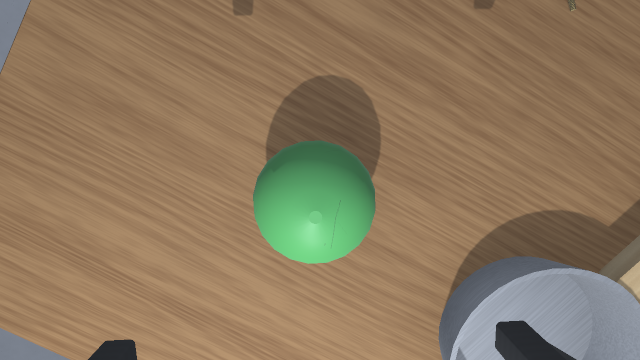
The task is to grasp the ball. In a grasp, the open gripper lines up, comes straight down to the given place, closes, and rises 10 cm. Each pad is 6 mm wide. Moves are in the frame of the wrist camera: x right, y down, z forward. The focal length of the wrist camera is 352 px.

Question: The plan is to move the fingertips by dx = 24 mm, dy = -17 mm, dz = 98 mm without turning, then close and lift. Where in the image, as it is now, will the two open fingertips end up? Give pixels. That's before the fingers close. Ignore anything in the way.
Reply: [272, 234] and [450, 227]

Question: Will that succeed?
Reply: No.
